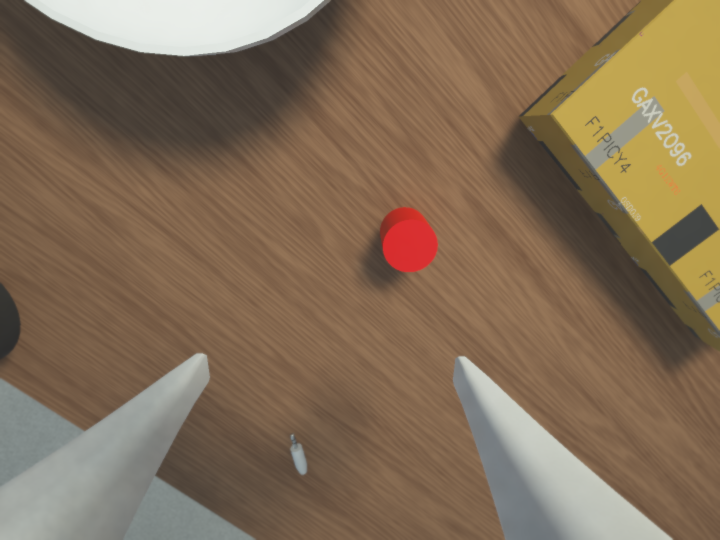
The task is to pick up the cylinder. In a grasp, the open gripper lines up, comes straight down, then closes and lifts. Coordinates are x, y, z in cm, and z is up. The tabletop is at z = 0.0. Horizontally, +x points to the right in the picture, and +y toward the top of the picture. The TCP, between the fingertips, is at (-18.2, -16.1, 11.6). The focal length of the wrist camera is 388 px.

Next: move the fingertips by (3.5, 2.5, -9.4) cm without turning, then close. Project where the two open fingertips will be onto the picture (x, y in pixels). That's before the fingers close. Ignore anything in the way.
(319, 239) and (480, 241)

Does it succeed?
Yes

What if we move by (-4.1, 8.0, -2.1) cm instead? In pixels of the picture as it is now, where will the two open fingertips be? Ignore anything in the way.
(87, 150) and (347, 153)

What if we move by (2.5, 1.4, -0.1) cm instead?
(268, 335) and (521, 338)

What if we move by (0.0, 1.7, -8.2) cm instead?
(256, 258) and (424, 260)

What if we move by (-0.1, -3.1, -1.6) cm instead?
(228, 403) and (438, 405)

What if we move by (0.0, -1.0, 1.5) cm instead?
(197, 413) and (461, 416)

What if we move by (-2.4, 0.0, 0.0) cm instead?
(147, 366) and (393, 369)

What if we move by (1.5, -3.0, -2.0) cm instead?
(266, 396) and (472, 398)

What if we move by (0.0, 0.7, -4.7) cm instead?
(241, 300) and (433, 302)
